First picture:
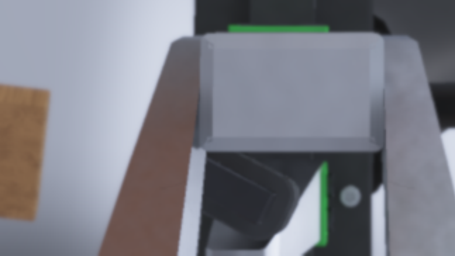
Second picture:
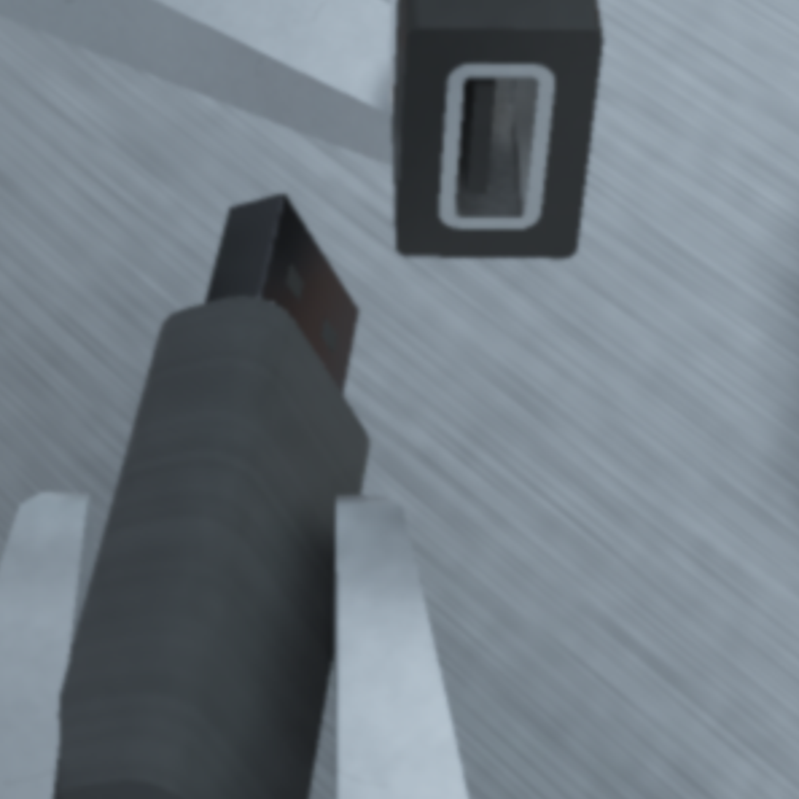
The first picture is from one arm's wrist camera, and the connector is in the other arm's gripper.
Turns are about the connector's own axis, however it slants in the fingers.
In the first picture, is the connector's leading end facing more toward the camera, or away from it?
toward

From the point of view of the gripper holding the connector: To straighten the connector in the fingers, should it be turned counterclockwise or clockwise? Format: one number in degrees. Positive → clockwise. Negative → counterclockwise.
27

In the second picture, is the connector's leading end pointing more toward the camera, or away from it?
away

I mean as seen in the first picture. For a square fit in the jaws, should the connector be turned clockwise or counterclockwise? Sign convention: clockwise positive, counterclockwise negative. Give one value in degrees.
-27

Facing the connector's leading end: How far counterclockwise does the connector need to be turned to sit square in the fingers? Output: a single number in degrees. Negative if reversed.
27
